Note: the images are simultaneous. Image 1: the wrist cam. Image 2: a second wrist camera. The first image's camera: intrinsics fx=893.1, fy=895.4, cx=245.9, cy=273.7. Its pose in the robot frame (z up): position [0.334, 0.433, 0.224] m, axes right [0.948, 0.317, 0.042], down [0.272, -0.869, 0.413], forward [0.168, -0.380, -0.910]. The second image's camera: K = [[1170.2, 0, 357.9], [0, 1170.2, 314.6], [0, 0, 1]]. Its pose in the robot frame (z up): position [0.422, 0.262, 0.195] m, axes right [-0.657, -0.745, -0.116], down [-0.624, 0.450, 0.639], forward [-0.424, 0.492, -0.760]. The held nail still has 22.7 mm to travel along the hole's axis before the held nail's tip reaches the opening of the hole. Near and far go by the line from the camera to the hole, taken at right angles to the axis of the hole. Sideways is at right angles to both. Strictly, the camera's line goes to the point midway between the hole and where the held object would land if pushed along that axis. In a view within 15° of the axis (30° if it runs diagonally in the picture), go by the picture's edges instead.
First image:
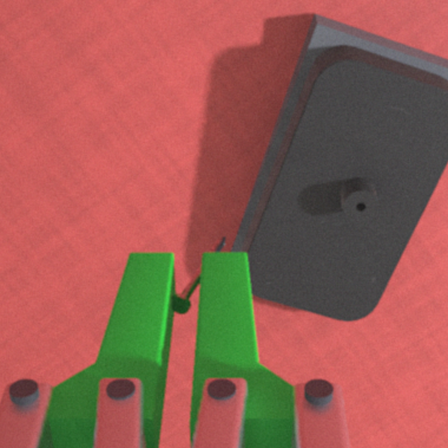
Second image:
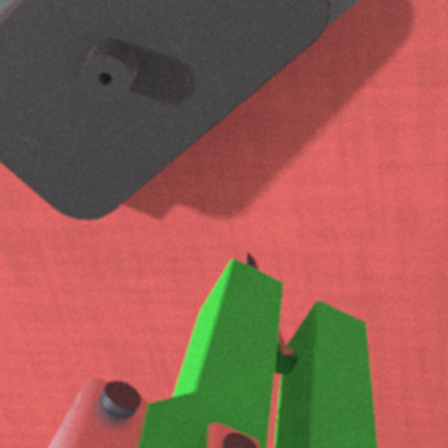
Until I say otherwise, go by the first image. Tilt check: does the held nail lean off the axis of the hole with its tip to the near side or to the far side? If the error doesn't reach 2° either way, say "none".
none
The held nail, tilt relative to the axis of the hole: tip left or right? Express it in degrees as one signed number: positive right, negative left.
18.3
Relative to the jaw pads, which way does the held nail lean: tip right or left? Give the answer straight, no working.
right
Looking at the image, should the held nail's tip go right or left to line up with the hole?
right
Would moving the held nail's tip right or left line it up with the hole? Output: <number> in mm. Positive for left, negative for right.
-31
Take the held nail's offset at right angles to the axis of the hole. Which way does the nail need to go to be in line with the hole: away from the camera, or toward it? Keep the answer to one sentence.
It needs to go away from the camera.
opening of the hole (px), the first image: [361, 206]
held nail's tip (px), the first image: [225, 235]
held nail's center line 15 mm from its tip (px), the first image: [200, 272]
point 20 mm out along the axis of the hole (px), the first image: [370, 248]
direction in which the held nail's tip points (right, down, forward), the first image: [0.31, -0.53, 0.79]
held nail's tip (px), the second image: [248, 252]
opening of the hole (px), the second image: [105, 78]
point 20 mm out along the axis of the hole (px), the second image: [80, 131]
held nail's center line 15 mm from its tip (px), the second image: [267, 312]
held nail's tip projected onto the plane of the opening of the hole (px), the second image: [259, 185]
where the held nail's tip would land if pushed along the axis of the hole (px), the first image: [227, 189]
